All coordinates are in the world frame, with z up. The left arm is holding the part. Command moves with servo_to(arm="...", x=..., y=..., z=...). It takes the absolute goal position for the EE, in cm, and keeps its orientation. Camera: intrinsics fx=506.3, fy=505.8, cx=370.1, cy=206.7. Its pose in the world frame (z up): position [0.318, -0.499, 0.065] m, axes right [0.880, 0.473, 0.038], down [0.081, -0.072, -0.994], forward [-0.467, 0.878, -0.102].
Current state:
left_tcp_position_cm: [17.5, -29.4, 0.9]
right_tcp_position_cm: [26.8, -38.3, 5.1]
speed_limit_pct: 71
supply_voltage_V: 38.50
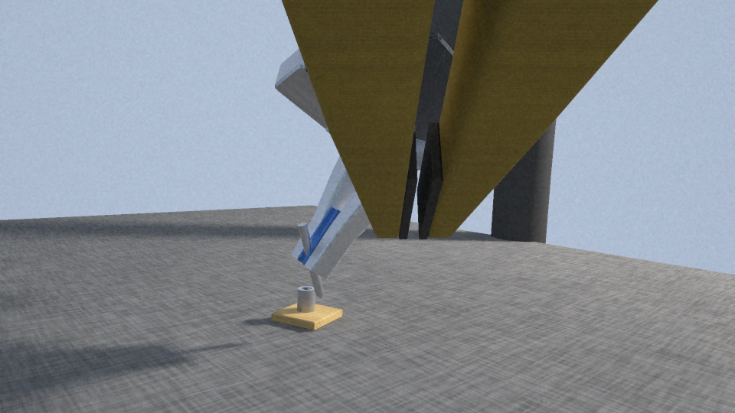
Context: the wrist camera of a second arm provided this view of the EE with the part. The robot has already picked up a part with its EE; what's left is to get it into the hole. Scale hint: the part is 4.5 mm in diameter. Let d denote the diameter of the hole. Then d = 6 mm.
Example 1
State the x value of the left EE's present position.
17.5 cm
